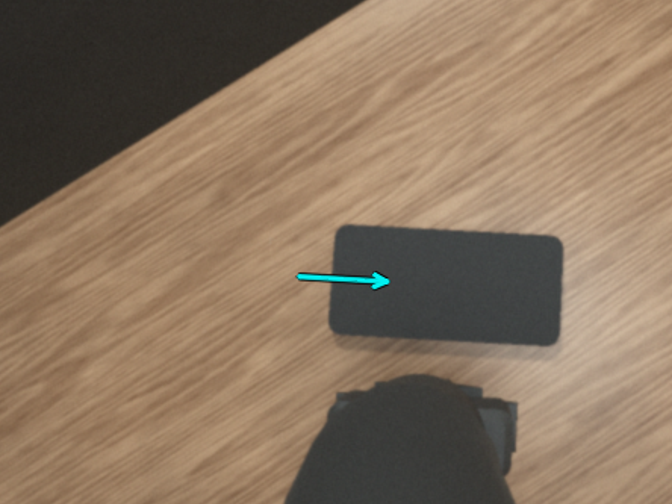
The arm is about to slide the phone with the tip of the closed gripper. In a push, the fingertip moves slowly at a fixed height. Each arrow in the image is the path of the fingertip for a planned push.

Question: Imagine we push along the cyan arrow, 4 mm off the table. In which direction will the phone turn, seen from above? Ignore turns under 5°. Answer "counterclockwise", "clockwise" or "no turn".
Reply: no turn
